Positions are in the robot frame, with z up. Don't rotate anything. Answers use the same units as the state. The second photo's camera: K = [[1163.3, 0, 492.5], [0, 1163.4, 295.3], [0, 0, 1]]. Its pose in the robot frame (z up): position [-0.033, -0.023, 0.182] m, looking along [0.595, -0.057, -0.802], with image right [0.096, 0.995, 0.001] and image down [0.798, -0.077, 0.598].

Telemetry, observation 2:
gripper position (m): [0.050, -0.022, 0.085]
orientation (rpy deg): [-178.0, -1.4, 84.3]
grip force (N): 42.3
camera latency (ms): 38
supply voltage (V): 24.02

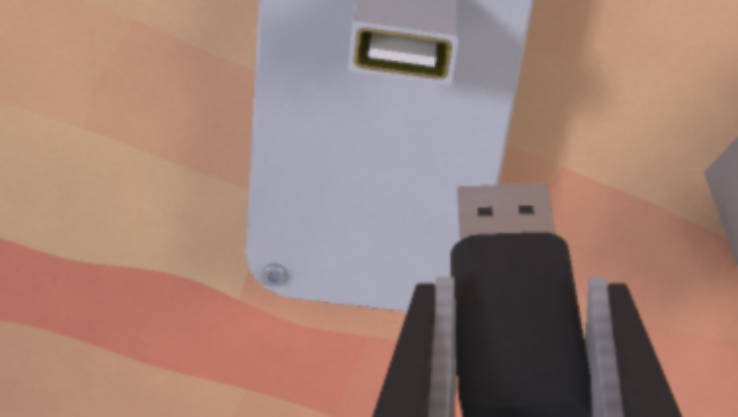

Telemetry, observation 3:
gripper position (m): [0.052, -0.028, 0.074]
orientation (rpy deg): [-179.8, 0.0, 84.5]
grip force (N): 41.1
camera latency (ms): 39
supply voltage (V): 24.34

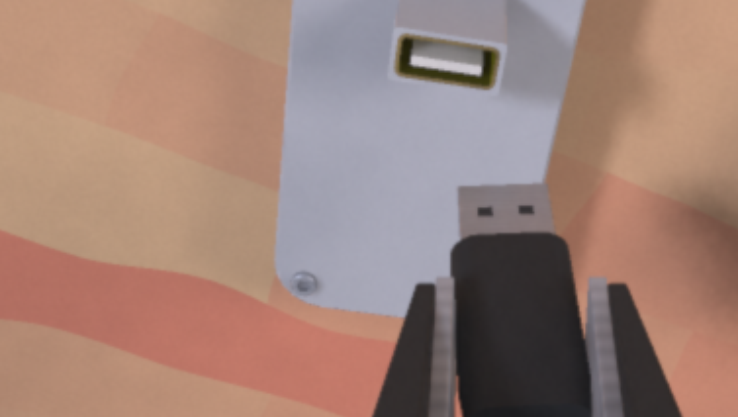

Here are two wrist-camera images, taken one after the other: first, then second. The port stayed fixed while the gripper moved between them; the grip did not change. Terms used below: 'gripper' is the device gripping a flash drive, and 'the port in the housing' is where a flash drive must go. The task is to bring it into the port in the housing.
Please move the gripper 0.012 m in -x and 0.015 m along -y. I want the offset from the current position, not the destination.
[-0.012, -0.015, 0.000]
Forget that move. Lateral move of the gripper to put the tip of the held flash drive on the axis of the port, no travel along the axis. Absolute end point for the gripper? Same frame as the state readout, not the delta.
[0.038, -0.034, 0.074]
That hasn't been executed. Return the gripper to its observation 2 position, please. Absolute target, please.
[0.050, -0.022, 0.085]
